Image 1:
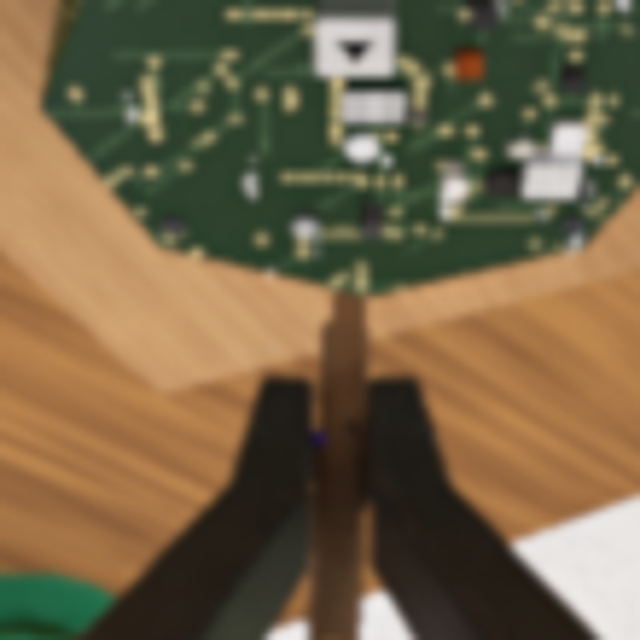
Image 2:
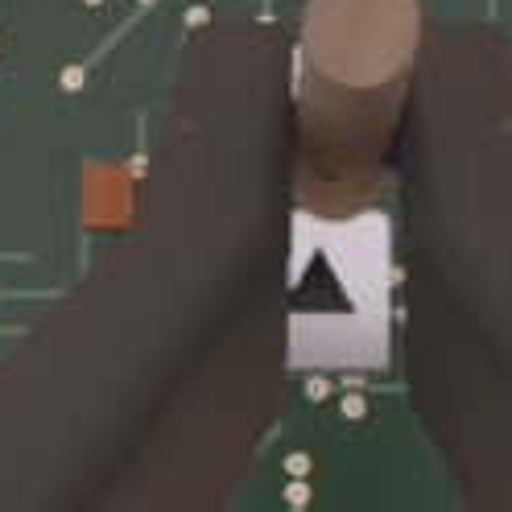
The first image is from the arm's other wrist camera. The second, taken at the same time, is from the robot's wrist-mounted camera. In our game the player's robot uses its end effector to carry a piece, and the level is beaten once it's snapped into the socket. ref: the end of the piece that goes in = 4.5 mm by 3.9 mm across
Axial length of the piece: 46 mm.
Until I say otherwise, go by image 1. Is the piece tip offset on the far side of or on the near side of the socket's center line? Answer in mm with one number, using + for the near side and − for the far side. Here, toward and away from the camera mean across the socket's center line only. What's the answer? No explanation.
0

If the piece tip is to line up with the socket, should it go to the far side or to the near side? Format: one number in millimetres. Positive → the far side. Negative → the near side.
0

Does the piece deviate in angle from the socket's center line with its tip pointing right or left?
Right

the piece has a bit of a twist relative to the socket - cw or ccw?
cw

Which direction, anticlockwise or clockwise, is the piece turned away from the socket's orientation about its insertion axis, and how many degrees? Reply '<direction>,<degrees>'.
clockwise,20
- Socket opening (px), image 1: (355, 48)
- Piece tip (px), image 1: (346, 297)
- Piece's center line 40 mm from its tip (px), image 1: (334, 604)
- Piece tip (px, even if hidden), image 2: (333, 187)
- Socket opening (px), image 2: (318, 289)
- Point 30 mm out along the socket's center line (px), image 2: (314, 225)
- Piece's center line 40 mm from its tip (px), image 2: (357, 49)
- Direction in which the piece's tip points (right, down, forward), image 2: [-0.04, 0.40, 0.91]
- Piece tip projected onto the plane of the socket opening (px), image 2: (336, 286)
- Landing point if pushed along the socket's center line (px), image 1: (345, 49)

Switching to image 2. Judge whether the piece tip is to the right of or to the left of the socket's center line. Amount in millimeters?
Right, 1 mm

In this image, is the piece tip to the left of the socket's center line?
No
